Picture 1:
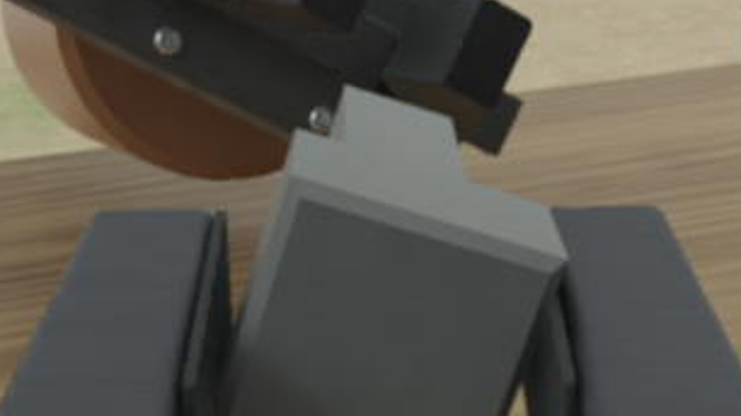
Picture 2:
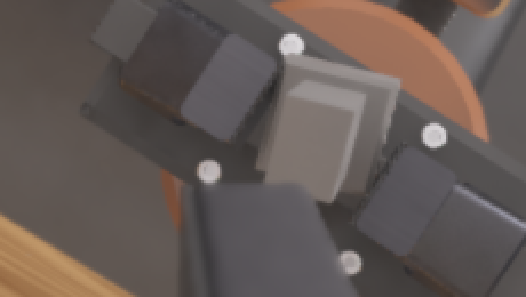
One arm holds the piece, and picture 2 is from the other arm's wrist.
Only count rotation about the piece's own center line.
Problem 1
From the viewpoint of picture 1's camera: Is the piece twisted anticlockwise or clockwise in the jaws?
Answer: Clockwise
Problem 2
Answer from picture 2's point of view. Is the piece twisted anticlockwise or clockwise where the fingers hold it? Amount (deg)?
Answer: Anticlockwise, 18.5°
